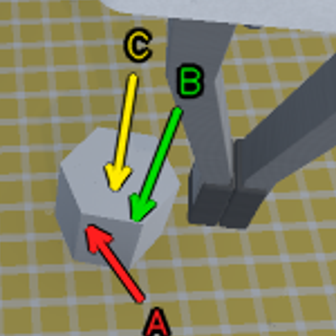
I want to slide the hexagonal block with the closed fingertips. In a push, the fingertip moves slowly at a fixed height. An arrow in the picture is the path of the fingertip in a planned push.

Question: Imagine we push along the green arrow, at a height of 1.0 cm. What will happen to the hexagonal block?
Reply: It slides, and turns clockwise by about 20° (seen from above).

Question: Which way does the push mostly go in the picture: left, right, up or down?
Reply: down
